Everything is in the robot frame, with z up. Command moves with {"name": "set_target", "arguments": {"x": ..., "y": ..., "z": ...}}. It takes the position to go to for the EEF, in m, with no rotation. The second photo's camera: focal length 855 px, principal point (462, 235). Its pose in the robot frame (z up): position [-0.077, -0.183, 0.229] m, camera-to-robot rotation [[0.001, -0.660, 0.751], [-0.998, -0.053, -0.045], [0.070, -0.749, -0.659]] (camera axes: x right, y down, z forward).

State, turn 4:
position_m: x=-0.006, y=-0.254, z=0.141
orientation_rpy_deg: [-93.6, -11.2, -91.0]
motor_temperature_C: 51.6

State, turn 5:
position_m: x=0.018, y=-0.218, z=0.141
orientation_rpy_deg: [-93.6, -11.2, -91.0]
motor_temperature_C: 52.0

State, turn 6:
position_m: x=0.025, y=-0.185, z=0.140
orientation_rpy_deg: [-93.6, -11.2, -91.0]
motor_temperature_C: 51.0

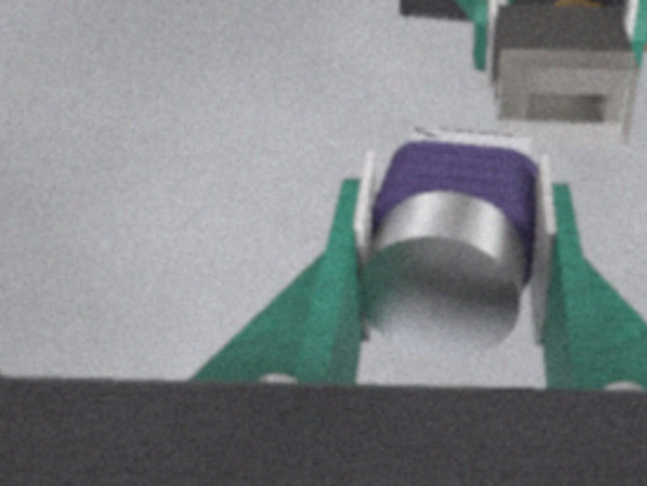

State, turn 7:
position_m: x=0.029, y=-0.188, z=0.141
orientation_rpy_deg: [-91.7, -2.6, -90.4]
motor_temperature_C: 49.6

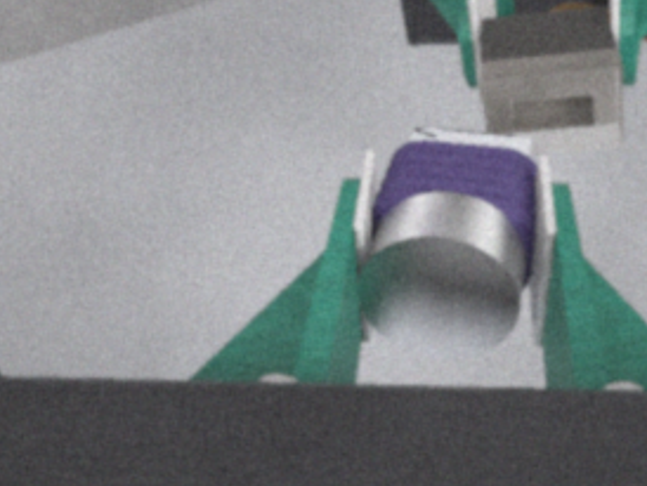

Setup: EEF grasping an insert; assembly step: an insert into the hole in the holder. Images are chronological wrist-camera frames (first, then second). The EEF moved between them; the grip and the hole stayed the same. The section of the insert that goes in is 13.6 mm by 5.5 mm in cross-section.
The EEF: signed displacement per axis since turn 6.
x=0.004, y=-0.003, z=0.001
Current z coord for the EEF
0.141
